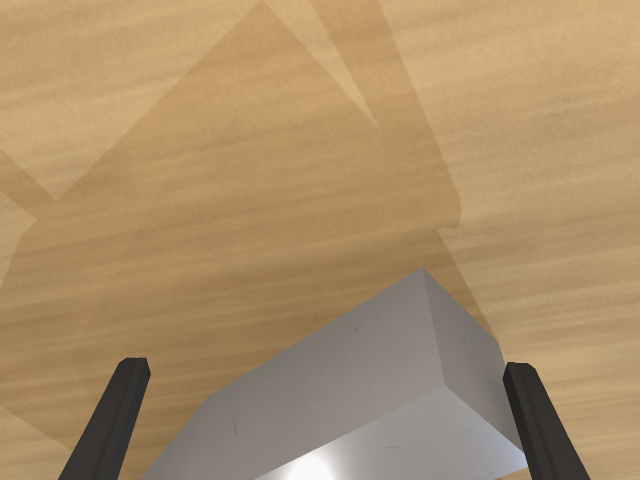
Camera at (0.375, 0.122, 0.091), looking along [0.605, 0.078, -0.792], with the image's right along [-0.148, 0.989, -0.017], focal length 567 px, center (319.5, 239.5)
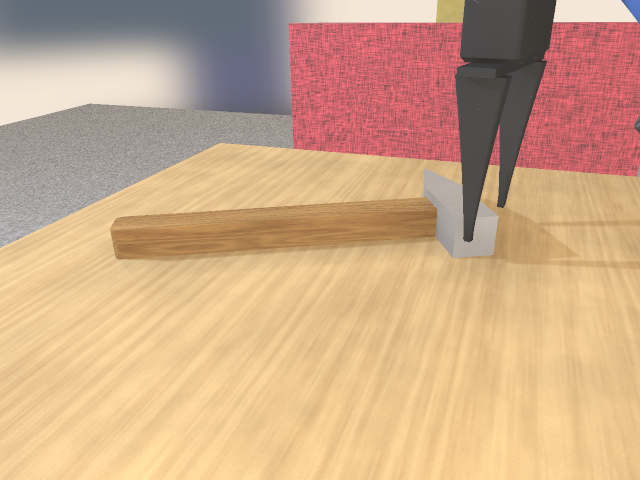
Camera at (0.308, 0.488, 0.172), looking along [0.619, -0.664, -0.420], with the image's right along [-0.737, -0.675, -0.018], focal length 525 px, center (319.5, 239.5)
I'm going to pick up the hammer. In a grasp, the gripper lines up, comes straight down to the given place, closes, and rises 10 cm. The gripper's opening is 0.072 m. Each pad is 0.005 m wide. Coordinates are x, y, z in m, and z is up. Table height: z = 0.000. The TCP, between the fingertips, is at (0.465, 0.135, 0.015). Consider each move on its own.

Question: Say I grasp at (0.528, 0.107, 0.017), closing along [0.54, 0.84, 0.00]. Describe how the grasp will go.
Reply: It swings in the fingers, since they grip too far from its center of mass.

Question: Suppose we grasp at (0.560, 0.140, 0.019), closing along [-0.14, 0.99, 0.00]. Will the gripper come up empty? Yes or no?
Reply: Yes
